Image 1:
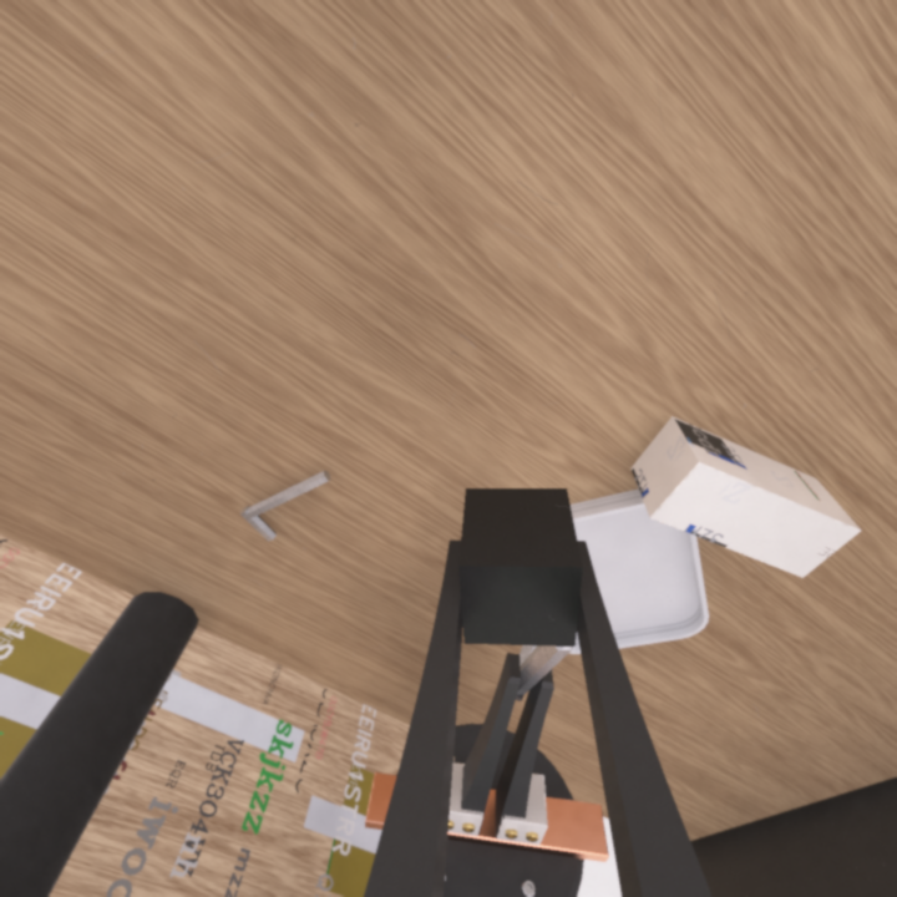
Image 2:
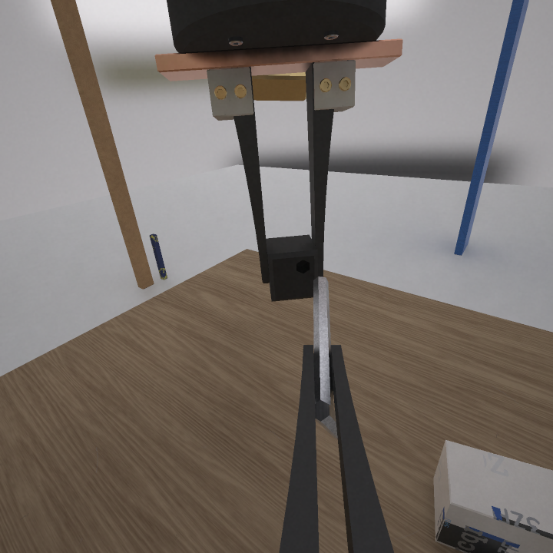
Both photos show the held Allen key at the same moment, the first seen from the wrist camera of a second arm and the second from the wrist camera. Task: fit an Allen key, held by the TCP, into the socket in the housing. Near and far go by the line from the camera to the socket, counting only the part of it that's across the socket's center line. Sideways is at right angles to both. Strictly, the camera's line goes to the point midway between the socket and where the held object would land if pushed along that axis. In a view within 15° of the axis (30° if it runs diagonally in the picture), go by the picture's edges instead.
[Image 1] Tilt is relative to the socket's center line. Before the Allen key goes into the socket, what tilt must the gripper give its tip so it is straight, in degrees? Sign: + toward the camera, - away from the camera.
-21.2°
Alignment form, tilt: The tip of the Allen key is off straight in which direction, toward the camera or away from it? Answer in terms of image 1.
The tip is off straight by 21.2° toward the camera.
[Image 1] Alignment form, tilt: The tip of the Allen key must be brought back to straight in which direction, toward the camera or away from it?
The tip must be brought back 21.2° away from the camera.
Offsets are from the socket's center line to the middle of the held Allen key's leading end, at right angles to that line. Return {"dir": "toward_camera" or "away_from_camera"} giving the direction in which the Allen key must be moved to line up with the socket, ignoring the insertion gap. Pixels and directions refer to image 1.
{"dir": "toward_camera"}
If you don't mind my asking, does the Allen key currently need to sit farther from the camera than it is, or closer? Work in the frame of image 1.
closer
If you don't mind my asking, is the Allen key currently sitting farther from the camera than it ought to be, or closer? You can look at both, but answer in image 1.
farther
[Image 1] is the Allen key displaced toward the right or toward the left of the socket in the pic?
toward the right
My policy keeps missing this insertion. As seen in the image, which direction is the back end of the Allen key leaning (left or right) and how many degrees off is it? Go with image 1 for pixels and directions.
Left, 12.8 degrees
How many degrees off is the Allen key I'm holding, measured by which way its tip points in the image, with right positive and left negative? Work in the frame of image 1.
12.8°
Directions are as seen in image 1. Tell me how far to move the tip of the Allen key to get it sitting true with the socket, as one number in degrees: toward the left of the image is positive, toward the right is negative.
12.8°
